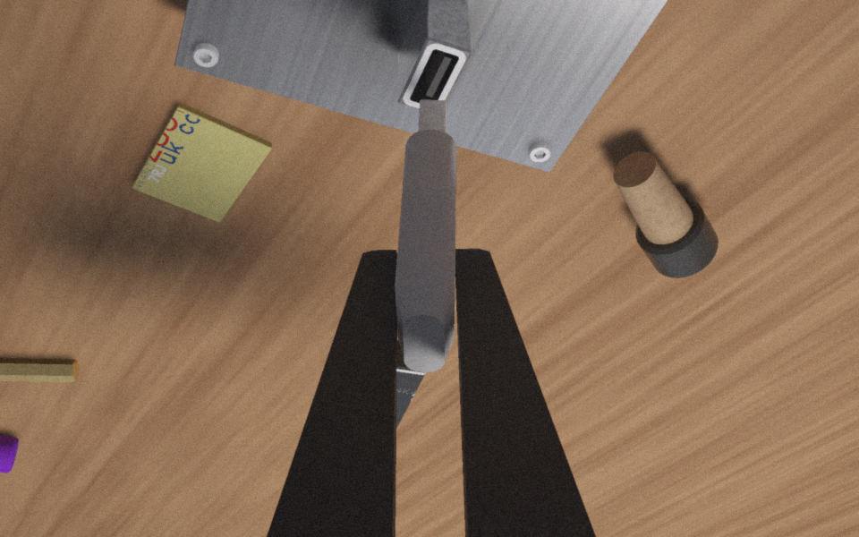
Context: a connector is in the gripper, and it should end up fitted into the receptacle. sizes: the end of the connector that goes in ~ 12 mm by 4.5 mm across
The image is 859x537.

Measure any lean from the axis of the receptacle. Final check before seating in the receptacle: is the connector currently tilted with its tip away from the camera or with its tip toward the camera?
It is tilted with its tip 4.9° away from the camera.

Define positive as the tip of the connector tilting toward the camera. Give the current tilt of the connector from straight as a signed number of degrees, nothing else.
-4.9

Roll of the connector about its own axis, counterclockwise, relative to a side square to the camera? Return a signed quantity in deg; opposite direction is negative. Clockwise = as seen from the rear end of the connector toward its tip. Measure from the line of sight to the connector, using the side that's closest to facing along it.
2.1

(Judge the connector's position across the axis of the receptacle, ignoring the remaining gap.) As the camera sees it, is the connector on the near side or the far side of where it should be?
the far side

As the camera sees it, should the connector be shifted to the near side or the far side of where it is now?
the near side

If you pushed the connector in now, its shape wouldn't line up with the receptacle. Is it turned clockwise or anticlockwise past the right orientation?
It's turned anticlockwise past it.

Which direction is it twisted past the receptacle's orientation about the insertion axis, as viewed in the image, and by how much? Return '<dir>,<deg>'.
counterclockwise,21.8

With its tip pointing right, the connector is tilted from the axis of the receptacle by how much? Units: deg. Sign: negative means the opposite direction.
2.3

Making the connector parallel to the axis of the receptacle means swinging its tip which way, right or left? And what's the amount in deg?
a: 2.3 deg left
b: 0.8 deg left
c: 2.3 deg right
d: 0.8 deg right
a

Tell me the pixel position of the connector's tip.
(433, 127)

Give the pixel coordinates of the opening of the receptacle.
(433, 78)

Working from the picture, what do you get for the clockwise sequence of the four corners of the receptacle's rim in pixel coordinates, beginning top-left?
(433, 48), (460, 56), (434, 107), (408, 100)

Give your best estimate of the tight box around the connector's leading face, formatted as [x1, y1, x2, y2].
[419, 99, 446, 154]

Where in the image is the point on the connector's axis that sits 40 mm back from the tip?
(426, 294)

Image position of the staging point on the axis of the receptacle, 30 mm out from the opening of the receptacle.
(436, 195)

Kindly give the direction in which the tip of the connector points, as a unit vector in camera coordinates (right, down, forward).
[0.03, -0.72, 0.70]

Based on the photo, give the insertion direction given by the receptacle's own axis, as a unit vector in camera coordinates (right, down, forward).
[-0.01, -0.77, 0.64]

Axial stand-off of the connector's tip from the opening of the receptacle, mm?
12.5 mm

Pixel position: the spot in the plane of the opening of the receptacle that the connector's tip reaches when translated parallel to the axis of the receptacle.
(431, 82)

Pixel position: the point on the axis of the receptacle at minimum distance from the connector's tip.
(435, 124)
